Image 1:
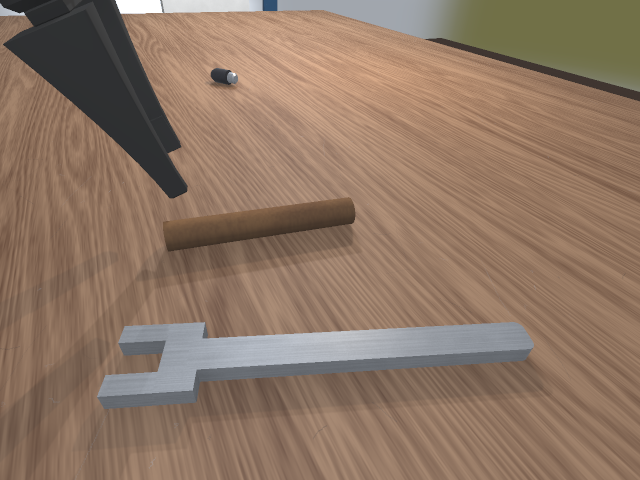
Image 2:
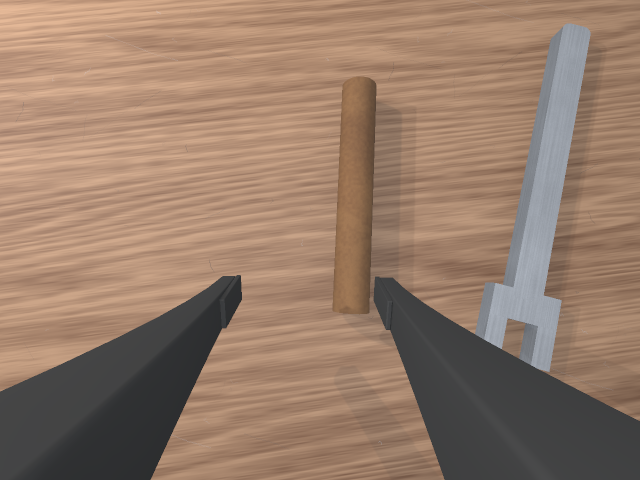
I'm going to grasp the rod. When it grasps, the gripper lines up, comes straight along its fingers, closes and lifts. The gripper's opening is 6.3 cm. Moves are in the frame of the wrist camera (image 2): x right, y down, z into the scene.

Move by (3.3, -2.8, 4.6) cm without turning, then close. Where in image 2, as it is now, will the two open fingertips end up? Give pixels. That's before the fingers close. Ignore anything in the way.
(312, 230) and (413, 231)

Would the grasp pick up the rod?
Yes.

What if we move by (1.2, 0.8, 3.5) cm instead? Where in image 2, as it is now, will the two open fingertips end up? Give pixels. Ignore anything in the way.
(276, 292) and (383, 293)

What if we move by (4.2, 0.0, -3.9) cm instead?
(334, 304) and (514, 306)

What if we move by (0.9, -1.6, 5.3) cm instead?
(276, 250) and (373, 251)
